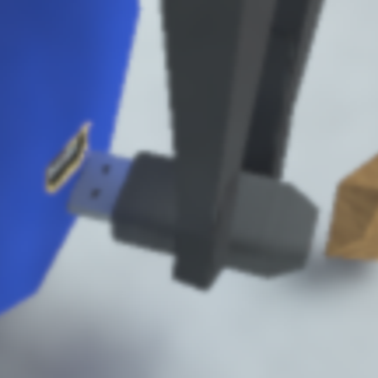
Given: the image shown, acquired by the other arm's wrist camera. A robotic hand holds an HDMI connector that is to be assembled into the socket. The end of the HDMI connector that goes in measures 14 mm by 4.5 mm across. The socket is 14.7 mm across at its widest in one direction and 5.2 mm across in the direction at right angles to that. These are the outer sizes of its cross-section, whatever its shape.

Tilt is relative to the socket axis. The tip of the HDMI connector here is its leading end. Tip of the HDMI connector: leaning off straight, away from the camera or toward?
Toward
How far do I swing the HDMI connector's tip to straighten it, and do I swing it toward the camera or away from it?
6°, away from the camera
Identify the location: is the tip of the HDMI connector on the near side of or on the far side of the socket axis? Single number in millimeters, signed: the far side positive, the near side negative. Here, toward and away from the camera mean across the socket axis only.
2.7
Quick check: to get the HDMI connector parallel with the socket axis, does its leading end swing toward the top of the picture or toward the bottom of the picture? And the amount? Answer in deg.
5 degrees up
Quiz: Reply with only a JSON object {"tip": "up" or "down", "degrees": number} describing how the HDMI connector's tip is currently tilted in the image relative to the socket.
{"tip": "down", "degrees": 5}
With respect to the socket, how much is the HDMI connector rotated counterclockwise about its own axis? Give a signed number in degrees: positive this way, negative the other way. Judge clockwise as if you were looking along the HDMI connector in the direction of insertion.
14
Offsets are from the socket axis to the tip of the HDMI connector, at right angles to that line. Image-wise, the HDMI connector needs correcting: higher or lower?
Higher
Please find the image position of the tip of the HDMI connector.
[79, 183]
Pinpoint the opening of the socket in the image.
[67, 161]
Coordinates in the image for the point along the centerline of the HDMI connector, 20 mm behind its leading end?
[182, 207]
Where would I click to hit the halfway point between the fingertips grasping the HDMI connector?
[229, 228]
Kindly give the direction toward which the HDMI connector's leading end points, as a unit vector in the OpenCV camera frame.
[-0.93, -0.21, 0.30]
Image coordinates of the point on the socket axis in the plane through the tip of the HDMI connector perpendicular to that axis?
[80, 165]
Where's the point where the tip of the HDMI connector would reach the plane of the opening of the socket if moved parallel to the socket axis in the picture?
[66, 179]
